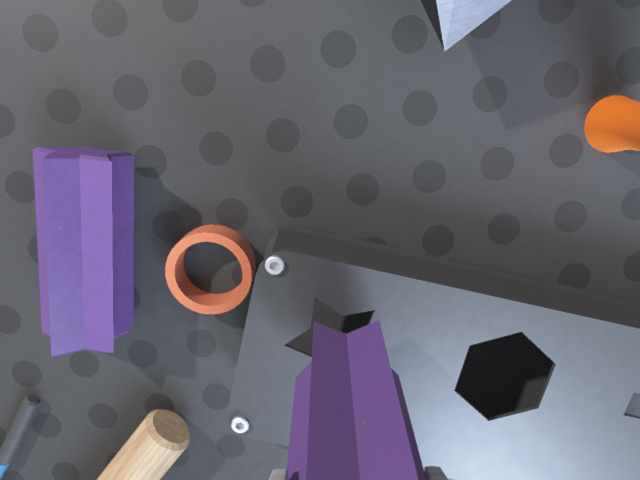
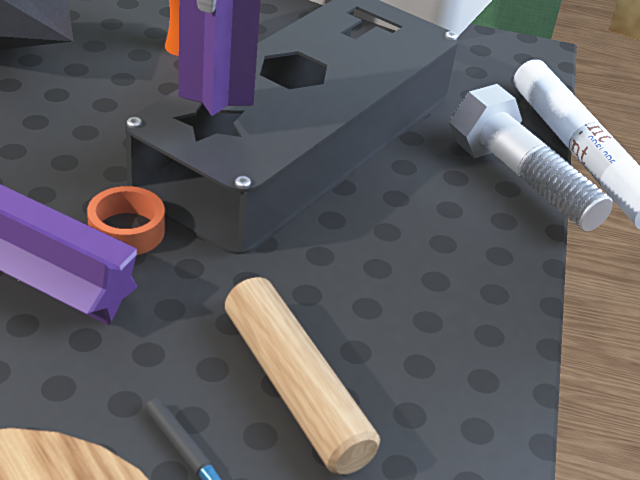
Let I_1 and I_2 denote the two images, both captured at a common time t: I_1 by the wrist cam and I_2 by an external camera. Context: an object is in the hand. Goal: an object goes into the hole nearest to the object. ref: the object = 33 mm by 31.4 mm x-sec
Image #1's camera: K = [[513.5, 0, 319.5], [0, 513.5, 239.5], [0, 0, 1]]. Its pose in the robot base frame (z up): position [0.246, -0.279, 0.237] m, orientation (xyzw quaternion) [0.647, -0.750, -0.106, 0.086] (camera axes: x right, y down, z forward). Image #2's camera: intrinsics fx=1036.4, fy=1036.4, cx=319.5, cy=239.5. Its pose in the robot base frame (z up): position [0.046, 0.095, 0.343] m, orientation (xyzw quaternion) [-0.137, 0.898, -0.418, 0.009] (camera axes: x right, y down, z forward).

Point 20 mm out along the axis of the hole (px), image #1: [336, 371]
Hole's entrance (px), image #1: [335, 341]
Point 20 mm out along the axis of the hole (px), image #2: [213, 82]
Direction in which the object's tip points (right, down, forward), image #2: [-0.10, 0.75, 0.65]
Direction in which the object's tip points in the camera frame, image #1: [0.01, -0.27, 0.96]
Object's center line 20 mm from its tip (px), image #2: [219, 57]
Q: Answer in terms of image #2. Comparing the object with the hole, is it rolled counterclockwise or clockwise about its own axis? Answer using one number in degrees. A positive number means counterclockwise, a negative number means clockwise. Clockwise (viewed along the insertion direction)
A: +14
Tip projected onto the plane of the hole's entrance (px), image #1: [345, 343]
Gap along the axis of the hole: 11.3 mm
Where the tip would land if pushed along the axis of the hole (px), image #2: [216, 117]
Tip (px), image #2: [217, 96]
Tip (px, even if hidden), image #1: [346, 359]
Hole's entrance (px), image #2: [211, 121]
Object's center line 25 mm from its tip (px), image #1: [350, 404]
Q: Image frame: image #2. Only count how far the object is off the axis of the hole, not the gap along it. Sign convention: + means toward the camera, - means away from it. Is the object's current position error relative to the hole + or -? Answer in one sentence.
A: The error is -.
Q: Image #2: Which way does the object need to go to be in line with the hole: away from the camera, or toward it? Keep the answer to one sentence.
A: It needs to go toward the camera.
